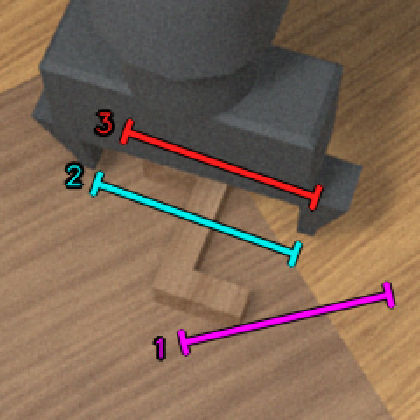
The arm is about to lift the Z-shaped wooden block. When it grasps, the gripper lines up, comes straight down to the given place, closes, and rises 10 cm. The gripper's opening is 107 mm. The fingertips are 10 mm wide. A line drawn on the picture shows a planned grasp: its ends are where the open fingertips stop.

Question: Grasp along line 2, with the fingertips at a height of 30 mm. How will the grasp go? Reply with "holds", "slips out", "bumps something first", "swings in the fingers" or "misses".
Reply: misses
